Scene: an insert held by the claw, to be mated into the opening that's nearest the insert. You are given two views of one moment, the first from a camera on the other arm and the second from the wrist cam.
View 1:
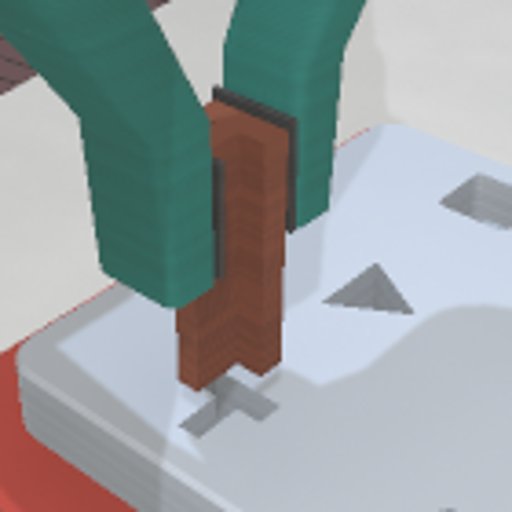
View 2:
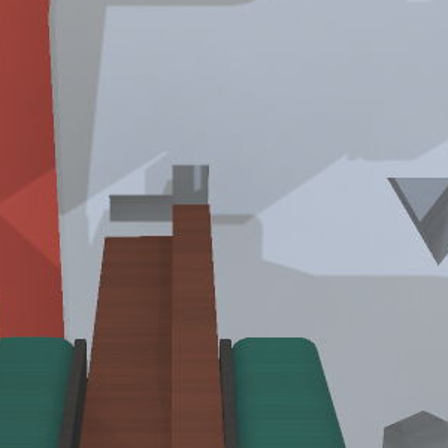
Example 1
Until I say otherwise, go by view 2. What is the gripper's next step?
It's lined up and straight, so push it straight in.
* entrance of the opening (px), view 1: [218, 408]
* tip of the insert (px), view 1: [218, 364]
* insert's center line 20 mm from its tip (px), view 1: [218, 257]
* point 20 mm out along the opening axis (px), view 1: [217, 307]
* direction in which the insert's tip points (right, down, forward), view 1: [-0.02, 0.84, 0.54]
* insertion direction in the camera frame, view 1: [-0.01, 0.84, 0.54]
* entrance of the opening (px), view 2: [159, 208]
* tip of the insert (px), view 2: [157, 249]
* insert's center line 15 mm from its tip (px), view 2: [154, 333]
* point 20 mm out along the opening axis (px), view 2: [154, 308]
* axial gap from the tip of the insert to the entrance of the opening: 9.0 mm
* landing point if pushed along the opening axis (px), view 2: [159, 208]
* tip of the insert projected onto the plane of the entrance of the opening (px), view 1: [218, 408]
